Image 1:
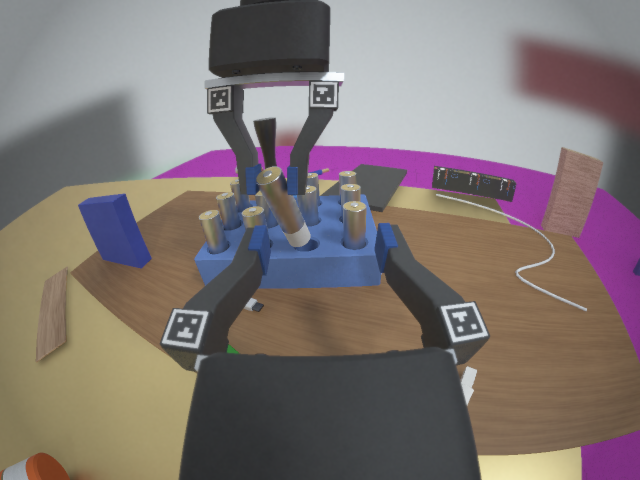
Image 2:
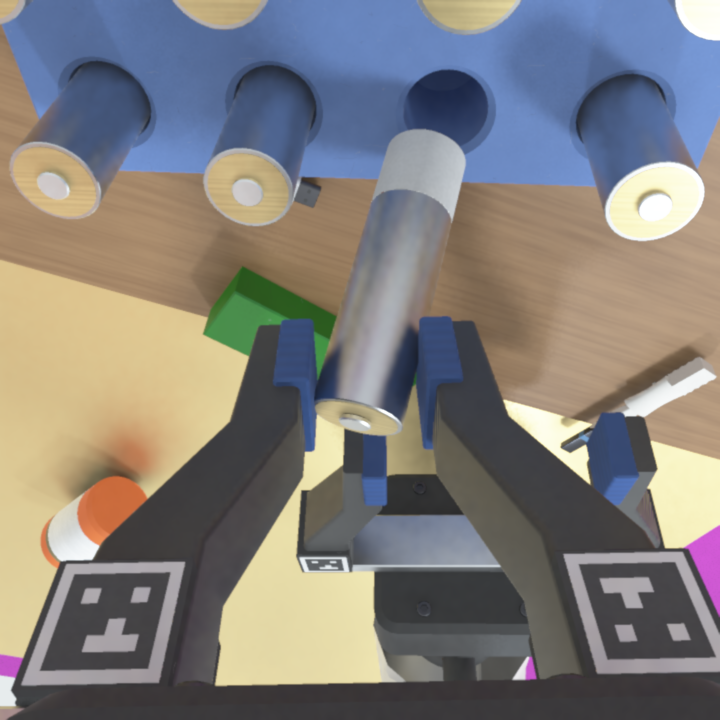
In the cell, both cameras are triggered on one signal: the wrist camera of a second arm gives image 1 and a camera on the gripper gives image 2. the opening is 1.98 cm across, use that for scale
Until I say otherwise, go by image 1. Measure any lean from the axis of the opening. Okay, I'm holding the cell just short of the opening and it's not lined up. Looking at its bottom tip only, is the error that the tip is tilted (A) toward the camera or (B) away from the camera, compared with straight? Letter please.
B

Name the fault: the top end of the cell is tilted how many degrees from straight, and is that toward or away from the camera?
17 degrees toward the camera

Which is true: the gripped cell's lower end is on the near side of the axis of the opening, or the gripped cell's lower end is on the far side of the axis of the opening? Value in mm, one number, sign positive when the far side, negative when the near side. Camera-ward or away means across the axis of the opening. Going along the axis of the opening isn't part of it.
-5

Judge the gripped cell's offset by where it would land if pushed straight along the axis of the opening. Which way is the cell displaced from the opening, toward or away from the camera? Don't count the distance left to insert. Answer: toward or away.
toward

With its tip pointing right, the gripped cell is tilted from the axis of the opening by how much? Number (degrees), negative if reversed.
13

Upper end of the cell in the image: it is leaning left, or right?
left

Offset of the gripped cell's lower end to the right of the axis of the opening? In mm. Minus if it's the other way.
-5
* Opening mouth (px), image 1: (306, 243)
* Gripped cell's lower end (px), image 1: (299, 238)
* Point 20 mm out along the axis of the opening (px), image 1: (303, 222)
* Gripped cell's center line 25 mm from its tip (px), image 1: (289, 217)
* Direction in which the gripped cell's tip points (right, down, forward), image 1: [0.25, 0.61, 0.75]
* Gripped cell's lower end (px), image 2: (426, 157)
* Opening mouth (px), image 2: (445, 114)
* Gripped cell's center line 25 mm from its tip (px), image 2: (402, 247)
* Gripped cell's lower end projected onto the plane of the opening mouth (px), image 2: (426, 136)
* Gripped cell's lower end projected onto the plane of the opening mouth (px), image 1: (300, 247)
